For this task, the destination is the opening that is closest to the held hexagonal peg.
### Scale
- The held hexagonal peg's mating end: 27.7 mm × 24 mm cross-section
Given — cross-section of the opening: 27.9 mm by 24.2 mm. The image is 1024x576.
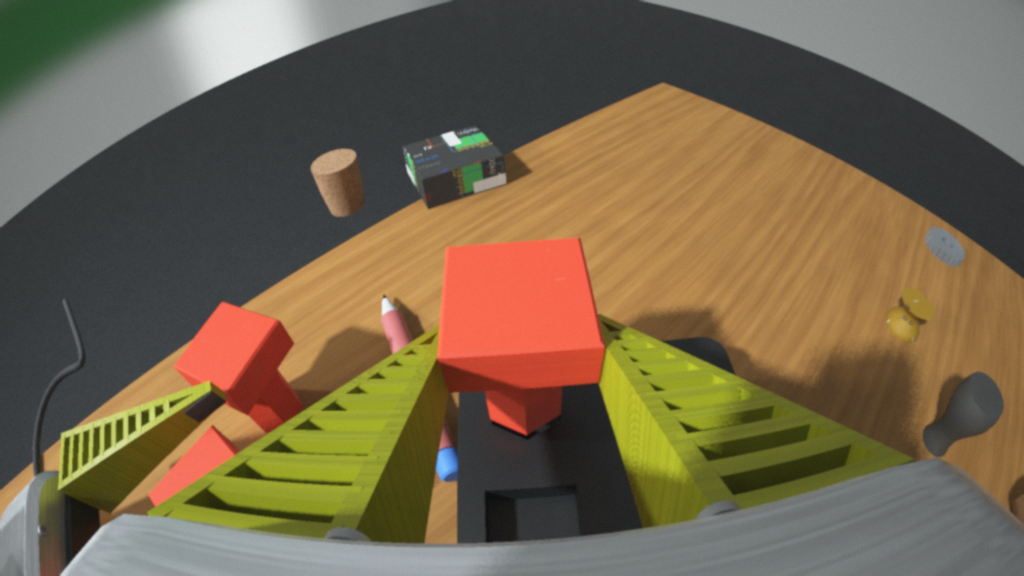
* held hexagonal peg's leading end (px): (524, 399)
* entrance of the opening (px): (525, 405)
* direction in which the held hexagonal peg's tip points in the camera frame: [0.06, 0.69, 0.72]
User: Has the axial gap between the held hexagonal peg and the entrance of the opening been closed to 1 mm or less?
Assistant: no
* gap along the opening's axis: 4.0 mm
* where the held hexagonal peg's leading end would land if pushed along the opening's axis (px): (524, 405)
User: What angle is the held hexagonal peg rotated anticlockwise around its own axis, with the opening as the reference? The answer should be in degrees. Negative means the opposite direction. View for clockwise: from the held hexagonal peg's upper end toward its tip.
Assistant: 0
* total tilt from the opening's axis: 0°
